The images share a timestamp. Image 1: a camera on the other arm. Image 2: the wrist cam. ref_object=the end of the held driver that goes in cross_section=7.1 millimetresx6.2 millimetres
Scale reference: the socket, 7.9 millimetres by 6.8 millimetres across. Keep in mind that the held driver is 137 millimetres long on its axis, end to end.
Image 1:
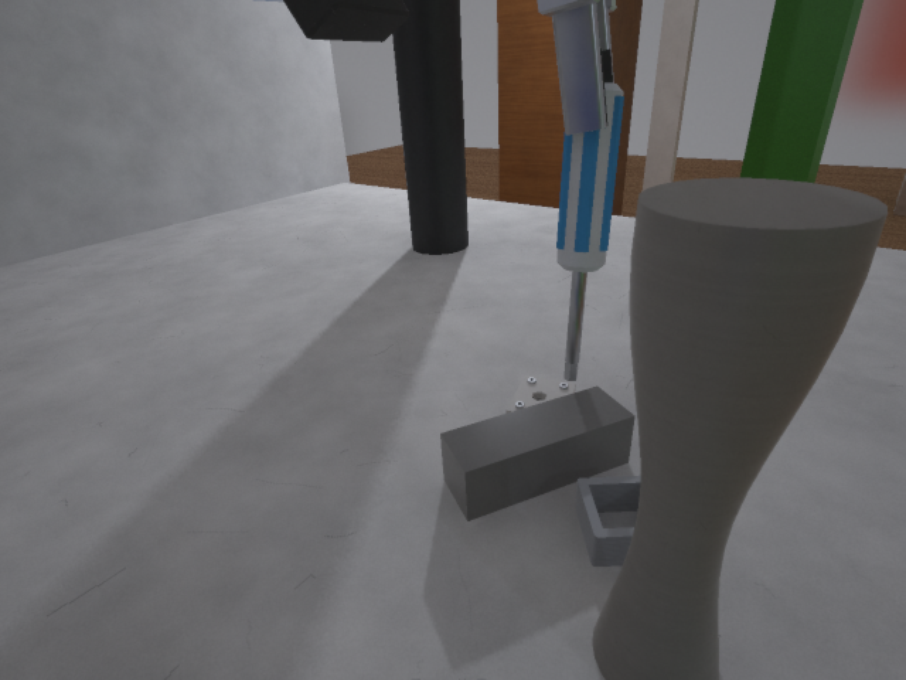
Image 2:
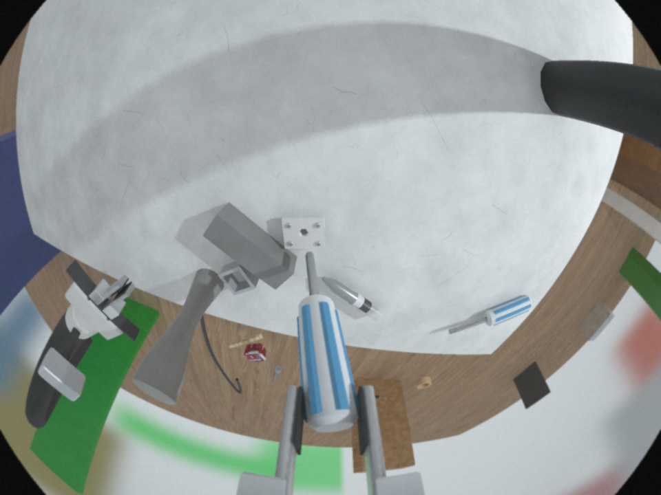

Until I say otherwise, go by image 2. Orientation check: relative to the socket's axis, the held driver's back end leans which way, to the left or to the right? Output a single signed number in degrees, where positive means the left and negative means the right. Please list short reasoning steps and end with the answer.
Tip at [309, 254]
50 mm back along its center line: [314, 295]
If it were straight, that would be at [304, 295]
The difference has a component of 10.4 px to the right
At about 1.51 px/mm, that's 10.4 / 1.51 = 6.9 mm
Its back end leans asin(6.9 / 50) = 8° that way, so its tip points to the left
So: -8
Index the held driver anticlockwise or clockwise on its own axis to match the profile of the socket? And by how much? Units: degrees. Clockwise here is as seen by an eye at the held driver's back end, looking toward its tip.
Unclear from this view: somewhere between 10 degrees clockwise and 18 degrees anticlockwise. I'd look again from closer, or from another side.
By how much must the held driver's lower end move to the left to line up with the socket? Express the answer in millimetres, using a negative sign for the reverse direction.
7.9
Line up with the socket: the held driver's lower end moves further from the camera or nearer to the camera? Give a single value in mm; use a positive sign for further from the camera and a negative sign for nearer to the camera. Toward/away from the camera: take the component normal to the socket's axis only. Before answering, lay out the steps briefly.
Image 2: tip at [309, 254], socket at [303, 232]
Image 1: tip at [570, 379], socket at [539, 396]
Let g be the gap along the axis, d the offset away from image 2's camera, and s the offset to the right in image 2
s ≈ 7.9 mm
In image 2 it looks 16.5 mm out along the axis: 0.48 g + 0.87 d - 0.04 s = 16.5
In image 1 it looks 9.5 mm out along the axis: 0.83 g - 0.23 d + 0.51 s = 9.5
Solving: g = 10.4 mm, d = 13.6 mm
So: -13.6
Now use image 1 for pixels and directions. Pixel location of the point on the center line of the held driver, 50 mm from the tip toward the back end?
[578, 284]
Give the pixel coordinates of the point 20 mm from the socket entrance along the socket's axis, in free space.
[540, 363]
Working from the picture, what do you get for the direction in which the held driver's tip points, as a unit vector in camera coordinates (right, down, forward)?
[0.00, 0.94, 0.35]
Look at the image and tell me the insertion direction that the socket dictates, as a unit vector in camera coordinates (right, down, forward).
[0.06, 0.88, 0.46]
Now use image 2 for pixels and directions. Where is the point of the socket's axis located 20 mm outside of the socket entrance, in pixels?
[301, 245]
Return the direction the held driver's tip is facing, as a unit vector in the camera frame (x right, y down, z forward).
[-0.14, -0.52, 0.84]
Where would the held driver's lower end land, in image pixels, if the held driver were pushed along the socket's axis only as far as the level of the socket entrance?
[310, 247]
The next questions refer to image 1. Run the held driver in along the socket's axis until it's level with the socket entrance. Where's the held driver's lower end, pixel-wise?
[569, 395]
